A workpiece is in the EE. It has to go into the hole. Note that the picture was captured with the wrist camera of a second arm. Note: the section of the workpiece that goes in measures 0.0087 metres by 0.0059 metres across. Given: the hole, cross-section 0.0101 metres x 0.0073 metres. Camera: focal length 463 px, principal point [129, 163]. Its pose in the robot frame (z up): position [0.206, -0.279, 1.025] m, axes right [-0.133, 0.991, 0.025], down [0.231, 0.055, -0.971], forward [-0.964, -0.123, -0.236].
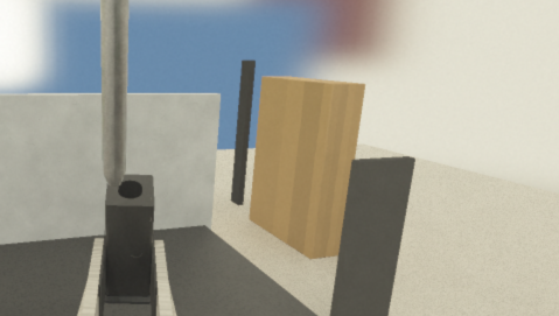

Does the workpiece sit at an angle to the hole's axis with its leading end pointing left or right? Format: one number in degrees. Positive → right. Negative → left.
0

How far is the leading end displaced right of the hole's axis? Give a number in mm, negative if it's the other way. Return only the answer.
-4.5

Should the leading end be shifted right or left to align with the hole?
right

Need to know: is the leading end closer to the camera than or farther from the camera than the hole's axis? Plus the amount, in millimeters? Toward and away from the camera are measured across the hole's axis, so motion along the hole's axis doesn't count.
16.1 mm closer

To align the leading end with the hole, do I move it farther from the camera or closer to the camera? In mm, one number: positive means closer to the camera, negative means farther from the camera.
-16.1

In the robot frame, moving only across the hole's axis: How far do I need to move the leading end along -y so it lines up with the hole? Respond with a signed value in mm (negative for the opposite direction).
-2.2

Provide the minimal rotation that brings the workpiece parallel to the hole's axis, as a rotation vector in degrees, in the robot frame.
[0, 0, 0]

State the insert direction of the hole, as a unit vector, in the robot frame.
[-0.28, -0.03, -0.96]
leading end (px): [114, 181]
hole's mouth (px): [130, 189]
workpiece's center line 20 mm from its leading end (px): [114, 110]
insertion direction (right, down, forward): [-0.02, 0.86, 0.50]

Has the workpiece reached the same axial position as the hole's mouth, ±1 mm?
no
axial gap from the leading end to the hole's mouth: 13.1 mm
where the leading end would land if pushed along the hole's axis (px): [114, 221]
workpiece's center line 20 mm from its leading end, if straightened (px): [114, 110]
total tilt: 0°
